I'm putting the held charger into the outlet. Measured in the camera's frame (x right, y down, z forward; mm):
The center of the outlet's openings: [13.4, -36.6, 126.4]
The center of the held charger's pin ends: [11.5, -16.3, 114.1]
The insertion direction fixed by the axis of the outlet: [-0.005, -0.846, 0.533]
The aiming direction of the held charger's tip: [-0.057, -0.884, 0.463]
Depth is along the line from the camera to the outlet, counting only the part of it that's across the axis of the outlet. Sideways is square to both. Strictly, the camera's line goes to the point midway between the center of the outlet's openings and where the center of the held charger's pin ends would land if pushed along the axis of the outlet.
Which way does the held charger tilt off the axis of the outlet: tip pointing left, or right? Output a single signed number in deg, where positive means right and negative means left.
-2
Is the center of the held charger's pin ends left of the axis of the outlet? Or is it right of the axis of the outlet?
Left
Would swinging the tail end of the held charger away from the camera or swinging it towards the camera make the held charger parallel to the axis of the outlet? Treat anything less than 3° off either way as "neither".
Towards
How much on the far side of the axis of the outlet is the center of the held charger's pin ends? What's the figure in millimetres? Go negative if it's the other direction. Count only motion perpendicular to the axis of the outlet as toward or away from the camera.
0
